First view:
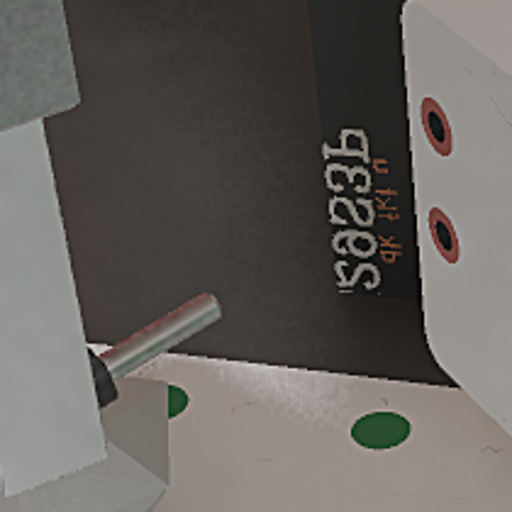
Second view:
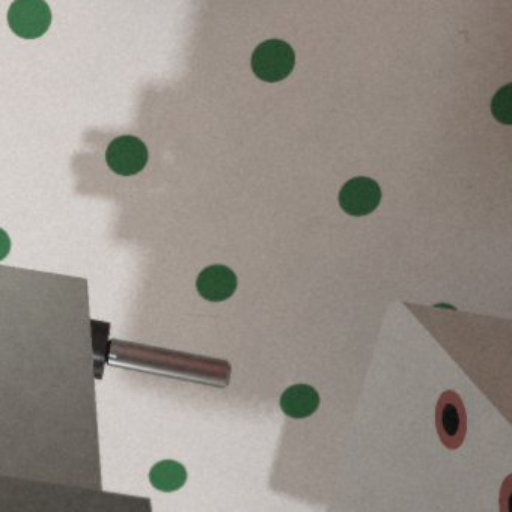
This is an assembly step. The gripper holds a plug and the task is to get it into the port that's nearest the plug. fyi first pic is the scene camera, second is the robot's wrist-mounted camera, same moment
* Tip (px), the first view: [215, 302]
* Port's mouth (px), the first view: [444, 235]
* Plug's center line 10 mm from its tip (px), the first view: [152, 340]
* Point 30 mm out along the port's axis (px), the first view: [251, 308]
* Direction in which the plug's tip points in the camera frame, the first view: [0.78, -0.53, 0.34]
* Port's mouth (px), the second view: [450, 419]
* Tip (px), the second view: [229, 375]
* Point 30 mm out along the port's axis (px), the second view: [251, 388]
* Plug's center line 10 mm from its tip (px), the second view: [160, 361]
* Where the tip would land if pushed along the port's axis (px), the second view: [459, 411]
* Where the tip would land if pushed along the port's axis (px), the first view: [434, 220]

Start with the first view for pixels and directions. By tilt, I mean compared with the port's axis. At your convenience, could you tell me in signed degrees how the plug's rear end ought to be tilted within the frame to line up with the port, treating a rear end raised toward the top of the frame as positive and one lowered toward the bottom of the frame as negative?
+10°

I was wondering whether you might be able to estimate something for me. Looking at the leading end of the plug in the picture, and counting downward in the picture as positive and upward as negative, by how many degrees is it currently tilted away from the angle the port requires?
-10°

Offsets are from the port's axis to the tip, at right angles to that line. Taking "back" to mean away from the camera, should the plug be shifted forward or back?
forward

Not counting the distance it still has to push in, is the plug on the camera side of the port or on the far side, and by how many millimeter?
On the far side, 1 mm.

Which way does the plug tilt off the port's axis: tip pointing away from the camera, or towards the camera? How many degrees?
3° towards

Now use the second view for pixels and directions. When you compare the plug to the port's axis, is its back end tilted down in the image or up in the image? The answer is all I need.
Up

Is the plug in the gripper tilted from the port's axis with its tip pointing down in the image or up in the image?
Down
